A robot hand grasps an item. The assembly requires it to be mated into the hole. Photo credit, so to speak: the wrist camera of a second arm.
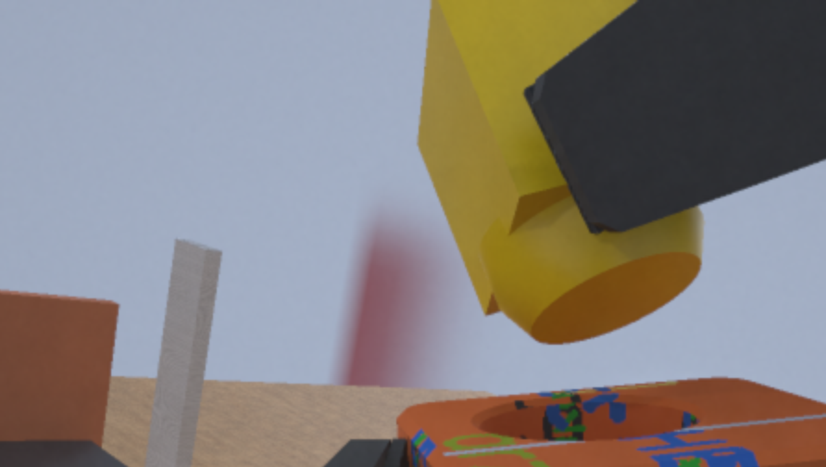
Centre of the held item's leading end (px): (616, 301)
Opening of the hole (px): (587, 415)
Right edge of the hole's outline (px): (698, 412)
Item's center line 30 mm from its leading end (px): (532, 107)
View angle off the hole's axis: 79 degrees
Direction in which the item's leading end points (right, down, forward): [0.36, 0.91, -0.23]
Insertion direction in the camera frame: [0.04, 0.97, 0.22]
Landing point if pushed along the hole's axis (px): (618, 415)
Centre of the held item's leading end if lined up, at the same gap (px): (584, 301)
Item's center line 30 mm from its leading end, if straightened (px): (610, 54)
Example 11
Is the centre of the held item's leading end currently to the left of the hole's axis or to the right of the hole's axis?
Right
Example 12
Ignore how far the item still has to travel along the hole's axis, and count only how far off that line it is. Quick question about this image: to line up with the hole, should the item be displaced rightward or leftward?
It should be displaced leftward.
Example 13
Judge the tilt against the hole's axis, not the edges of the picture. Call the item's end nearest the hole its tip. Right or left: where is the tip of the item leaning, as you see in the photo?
right
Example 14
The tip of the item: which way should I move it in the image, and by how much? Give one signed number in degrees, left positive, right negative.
21°
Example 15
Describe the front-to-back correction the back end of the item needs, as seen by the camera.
Leaning toward the camera
